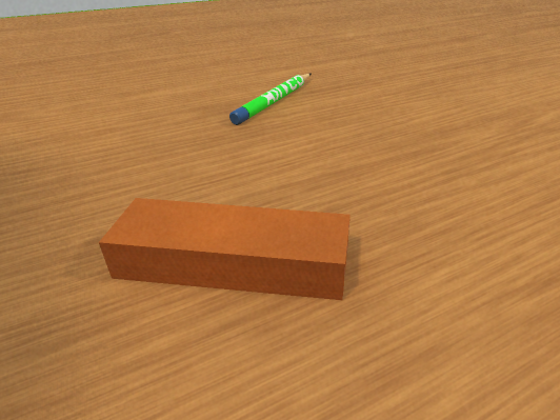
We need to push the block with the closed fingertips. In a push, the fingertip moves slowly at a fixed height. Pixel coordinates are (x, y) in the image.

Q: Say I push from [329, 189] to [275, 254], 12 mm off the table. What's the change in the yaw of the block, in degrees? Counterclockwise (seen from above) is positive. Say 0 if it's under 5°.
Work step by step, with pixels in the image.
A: In the image, it goes mostly down.
The center of mass is at [232, 246]. Projected to the push's height, it's at [232, 239].
The push's line passes right of the center of mass.
Pushing down, right of the center of mass, turns it clockwise.
Answer: -34
